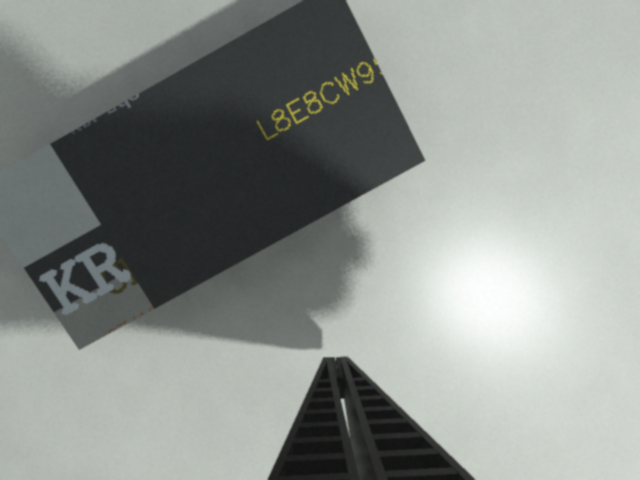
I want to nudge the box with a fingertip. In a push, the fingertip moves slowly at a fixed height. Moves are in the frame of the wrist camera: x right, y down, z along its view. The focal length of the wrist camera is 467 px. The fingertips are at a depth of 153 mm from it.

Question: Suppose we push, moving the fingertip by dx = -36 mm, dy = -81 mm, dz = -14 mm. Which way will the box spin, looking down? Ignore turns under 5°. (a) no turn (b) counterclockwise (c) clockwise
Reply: b
